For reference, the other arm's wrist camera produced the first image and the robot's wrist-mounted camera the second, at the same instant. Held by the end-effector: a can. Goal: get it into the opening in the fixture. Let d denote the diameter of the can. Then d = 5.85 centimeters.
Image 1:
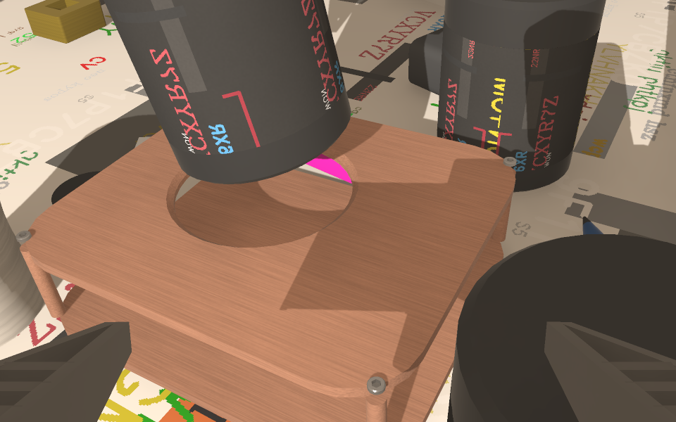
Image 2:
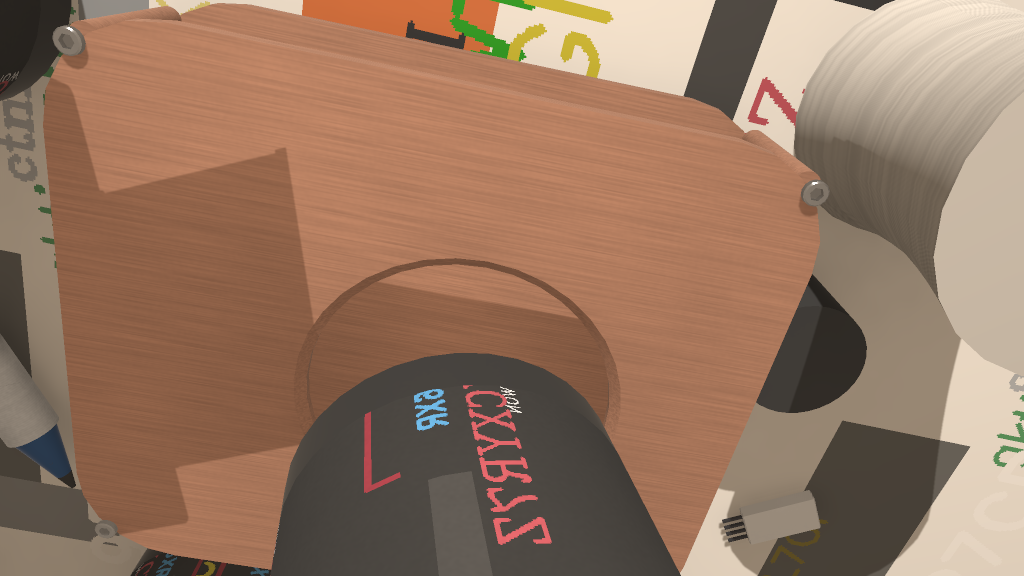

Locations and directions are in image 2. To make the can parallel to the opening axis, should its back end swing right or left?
Left
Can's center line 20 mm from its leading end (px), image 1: [246, 80]
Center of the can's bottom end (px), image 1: [265, 135]
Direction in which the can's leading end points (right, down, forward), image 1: [0.23, 0.78, 0.58]
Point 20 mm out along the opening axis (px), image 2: [448, 477]
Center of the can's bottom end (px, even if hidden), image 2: [454, 488]
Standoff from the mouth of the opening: 14.8 mm
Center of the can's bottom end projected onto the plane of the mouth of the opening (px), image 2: [460, 437]
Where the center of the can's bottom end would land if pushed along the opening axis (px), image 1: [270, 172]
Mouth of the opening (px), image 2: [457, 407]
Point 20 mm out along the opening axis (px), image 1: [255, 132]

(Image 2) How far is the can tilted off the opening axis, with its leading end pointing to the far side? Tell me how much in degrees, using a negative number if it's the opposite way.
+3
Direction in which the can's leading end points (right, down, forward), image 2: [-0.18, -0.41, 0.89]

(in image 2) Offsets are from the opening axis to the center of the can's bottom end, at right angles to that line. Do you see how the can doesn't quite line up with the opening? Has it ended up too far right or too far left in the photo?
It's ended up too far right.

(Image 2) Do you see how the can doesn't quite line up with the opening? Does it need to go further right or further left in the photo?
It needs to go further left.
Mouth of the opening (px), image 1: [263, 184]

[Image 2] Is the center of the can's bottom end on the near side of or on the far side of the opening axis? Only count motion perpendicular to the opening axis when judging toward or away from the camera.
Far side
